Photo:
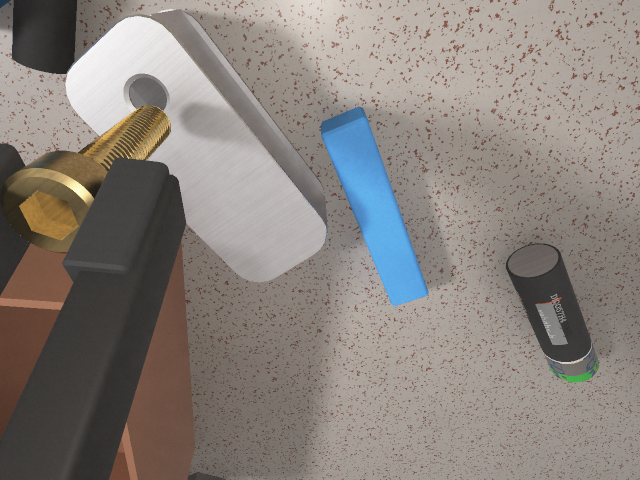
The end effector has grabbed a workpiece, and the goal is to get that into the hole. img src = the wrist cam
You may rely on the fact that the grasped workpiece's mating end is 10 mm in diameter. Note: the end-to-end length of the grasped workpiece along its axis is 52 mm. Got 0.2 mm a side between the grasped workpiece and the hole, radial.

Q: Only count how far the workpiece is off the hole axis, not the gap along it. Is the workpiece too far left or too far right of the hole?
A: right
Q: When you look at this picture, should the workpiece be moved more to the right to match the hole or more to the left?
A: left
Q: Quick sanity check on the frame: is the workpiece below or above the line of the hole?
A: Below
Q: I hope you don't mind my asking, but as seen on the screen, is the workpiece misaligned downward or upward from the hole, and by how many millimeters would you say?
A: Downward, 4.6 mm
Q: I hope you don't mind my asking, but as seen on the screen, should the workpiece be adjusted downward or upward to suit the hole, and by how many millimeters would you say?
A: Upward, 4.6 mm
